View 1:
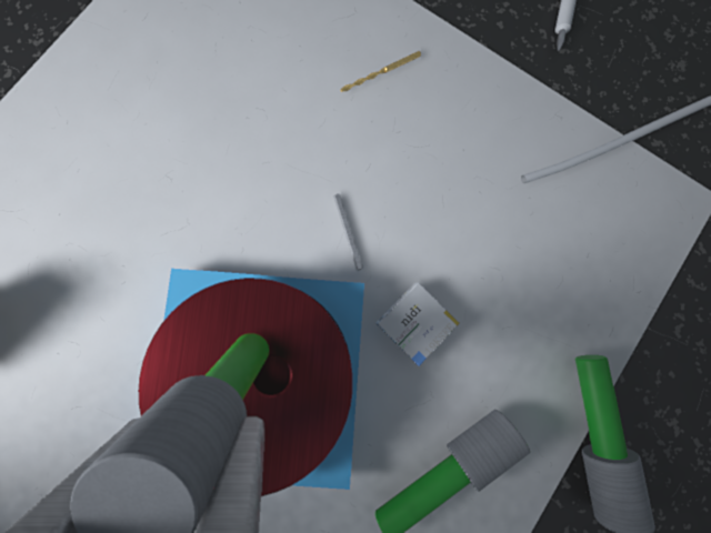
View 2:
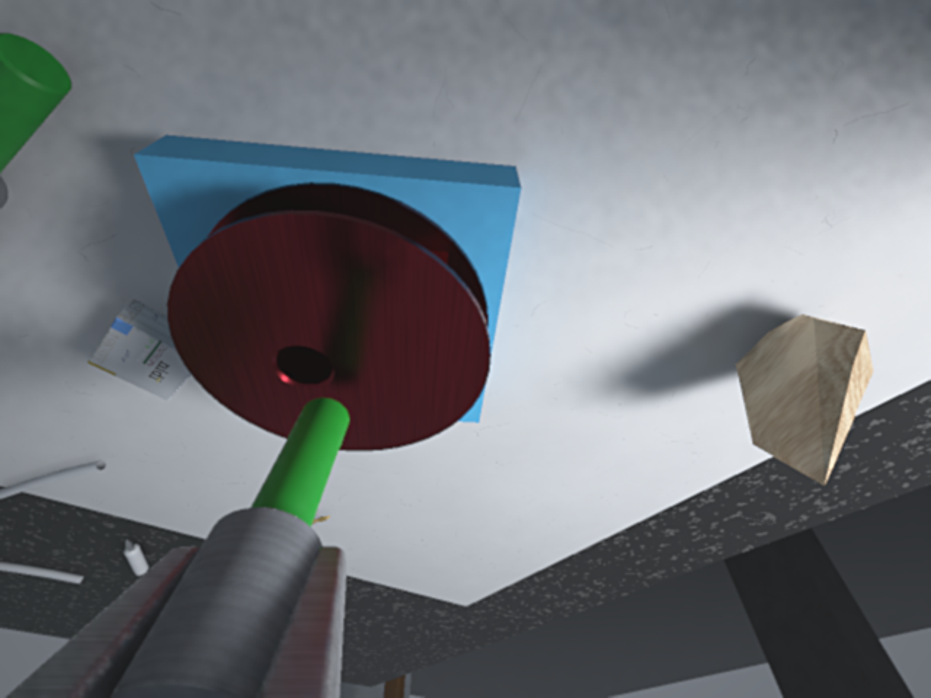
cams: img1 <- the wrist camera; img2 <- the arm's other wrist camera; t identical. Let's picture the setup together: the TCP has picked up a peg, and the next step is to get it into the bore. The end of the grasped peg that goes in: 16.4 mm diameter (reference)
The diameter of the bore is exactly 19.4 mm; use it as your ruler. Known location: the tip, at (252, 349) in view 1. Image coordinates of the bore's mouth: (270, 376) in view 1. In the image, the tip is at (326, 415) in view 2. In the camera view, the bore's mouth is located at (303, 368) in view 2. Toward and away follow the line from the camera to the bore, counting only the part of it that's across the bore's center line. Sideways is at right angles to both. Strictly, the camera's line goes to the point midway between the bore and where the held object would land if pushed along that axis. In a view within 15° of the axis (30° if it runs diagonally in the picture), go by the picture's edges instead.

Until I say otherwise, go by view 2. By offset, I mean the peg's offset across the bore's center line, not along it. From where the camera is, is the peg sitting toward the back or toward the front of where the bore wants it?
back
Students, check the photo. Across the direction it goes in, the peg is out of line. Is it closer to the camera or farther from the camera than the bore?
Farther
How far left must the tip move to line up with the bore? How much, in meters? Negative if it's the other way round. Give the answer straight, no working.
0.0125
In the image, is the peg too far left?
No
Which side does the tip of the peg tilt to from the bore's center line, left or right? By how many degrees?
5° right
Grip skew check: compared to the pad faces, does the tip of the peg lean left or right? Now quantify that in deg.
0°
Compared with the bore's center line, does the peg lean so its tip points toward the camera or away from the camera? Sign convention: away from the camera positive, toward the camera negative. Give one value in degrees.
14
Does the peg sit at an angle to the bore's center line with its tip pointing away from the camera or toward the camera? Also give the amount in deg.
14° away
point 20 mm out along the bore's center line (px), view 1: (261, 384)
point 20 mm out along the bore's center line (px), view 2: (286, 412)
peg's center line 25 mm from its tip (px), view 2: (304, 463)
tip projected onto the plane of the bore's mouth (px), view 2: (332, 395)
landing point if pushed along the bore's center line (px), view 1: (257, 346)
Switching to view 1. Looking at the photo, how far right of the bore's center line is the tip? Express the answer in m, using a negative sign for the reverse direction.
-0.0074
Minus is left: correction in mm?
7.4 mm
